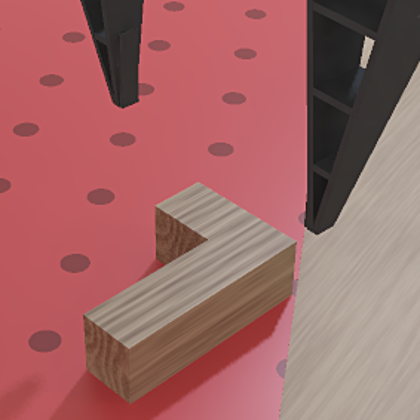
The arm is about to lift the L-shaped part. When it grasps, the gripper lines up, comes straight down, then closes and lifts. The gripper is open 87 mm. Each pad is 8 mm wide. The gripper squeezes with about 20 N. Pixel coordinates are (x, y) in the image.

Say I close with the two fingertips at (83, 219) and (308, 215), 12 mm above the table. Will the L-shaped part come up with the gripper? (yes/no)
no
